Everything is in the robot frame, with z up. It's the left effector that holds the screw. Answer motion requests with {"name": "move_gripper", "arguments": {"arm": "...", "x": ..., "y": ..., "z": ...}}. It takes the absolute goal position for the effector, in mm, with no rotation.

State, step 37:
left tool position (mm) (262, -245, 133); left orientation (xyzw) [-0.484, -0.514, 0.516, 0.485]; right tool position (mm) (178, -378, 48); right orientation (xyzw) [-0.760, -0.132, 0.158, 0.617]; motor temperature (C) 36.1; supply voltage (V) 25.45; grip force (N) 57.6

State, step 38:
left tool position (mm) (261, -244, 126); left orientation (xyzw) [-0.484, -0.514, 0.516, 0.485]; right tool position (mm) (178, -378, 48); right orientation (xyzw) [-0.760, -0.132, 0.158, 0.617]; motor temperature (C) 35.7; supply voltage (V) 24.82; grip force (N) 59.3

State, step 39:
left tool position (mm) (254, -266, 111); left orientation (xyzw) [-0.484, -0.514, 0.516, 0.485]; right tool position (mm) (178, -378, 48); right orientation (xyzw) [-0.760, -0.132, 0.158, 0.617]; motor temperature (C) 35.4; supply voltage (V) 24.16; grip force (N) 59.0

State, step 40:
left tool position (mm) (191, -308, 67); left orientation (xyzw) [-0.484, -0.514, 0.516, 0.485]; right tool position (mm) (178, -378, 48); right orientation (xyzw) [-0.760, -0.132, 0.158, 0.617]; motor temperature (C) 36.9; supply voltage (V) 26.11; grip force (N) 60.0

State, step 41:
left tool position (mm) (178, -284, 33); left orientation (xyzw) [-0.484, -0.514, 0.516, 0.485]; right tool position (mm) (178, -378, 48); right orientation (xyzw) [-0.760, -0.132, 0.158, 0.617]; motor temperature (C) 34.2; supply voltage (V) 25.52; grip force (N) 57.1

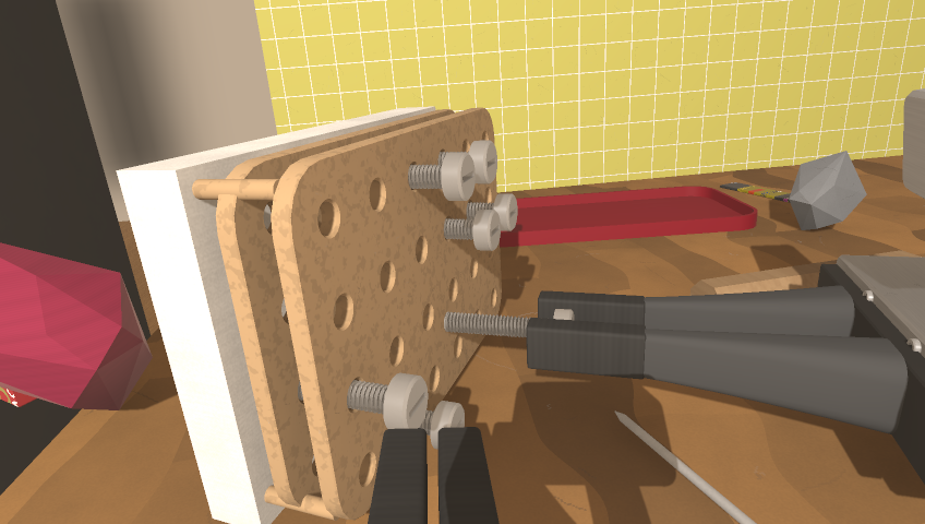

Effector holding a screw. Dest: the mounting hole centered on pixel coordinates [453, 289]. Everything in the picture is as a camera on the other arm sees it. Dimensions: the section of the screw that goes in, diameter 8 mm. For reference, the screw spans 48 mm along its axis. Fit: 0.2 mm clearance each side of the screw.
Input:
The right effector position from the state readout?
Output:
(178, -378, 48)
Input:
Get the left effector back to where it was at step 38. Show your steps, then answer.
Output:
Now at (178, -284, 33)
Move by (83, 40, 93)
x: 178 + 83 = 261
y: -284 + 40 = -244
z: 33 + 93 = 126
Final answer: {"name": "move_gripper", "arguments": {"arm": "left", "x": 261, "y": -244, "z": 126}}
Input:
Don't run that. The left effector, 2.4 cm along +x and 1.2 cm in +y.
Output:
{"name": "move_gripper", "arguments": {"arm": "left", "x": 202, "y": -272, "z": 33}}
